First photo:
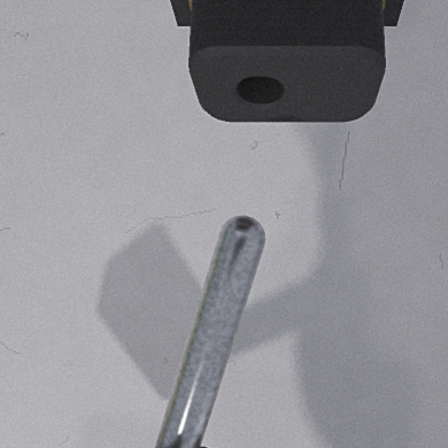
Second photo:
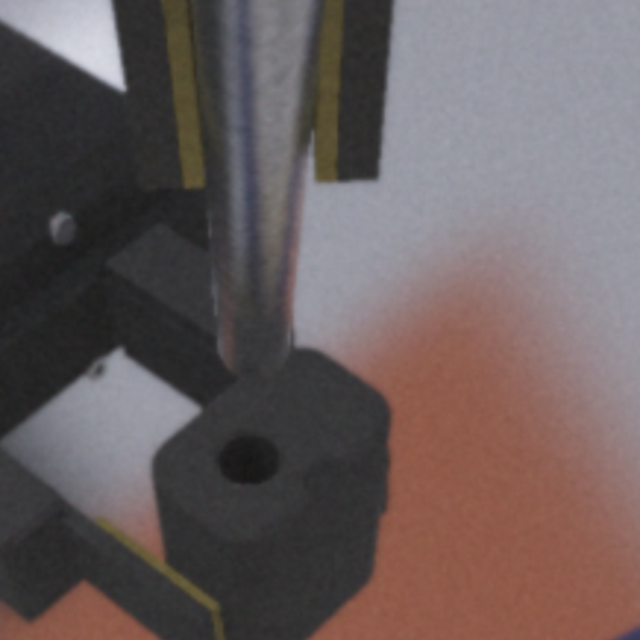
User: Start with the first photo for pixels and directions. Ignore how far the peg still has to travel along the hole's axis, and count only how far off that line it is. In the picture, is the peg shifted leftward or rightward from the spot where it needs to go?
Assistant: It's shifted leftward.

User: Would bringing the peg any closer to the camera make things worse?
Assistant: No

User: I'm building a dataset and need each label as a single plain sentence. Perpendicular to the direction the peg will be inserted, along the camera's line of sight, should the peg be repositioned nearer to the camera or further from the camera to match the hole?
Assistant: It should be repositioned nearer to the camera.

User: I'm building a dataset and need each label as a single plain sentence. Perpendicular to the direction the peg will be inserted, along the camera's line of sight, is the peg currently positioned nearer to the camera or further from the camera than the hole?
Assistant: It is positioned further from the camera.

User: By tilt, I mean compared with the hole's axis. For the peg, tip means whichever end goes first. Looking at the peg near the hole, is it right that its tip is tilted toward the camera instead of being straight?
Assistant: Yes

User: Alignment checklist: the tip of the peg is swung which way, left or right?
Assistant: right

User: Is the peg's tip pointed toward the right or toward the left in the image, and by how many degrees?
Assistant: Toward the right, 16°

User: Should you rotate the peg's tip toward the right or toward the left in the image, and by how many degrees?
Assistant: Toward the left, 16°
